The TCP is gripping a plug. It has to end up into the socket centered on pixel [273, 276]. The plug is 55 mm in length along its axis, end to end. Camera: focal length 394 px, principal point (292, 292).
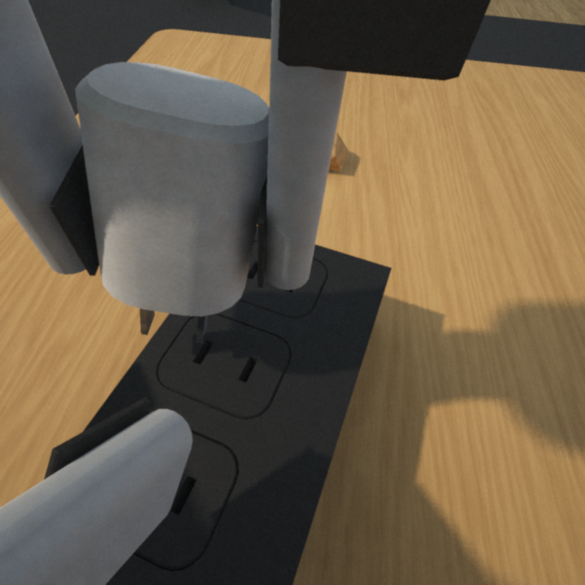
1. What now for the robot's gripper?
Tilt the plug's rear end 11 degrees to the left and 6 degrees toward the viewer, pivoting on its tip. Turn it 20 degrees clockwise, as seen from its rear end. Shift the plug 28 mm to the right and 21 mm away from the viewer. Then push it straight in.
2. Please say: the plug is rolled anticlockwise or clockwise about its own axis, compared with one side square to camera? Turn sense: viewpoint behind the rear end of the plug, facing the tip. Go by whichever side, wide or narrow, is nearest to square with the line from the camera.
Clockwise
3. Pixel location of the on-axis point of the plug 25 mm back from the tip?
(177, 248)
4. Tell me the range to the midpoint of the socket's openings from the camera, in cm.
11.9 cm
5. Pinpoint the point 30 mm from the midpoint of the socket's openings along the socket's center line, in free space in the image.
(274, 195)
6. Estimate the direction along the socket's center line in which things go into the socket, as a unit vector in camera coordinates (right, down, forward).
[-0.05, 0.62, 0.78]
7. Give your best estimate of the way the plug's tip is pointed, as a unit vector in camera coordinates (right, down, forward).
[-0.22, 0.71, 0.67]
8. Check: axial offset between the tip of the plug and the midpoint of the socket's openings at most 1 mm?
No
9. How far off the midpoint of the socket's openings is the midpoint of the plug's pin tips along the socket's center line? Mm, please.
9 mm
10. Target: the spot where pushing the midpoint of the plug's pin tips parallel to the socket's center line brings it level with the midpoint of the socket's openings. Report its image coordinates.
(180, 348)
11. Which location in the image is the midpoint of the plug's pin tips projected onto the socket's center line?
(273, 256)
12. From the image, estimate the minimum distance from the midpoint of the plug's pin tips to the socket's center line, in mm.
34
